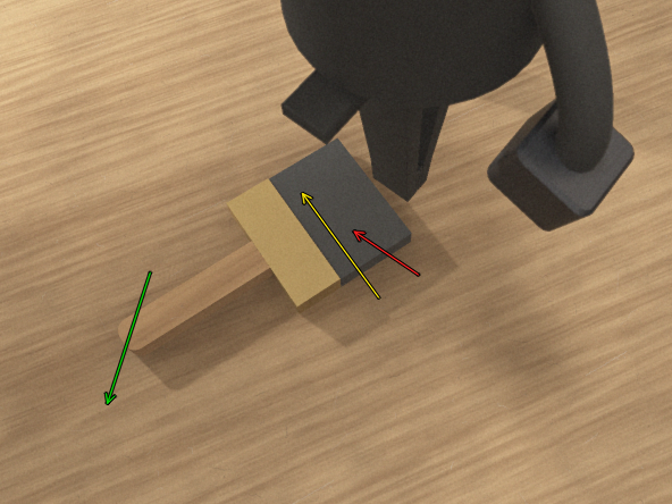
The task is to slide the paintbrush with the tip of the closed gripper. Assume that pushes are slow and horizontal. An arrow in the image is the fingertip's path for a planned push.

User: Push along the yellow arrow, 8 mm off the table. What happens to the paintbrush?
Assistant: It slides, and turns counterclockwise by about 35° (seen from above).
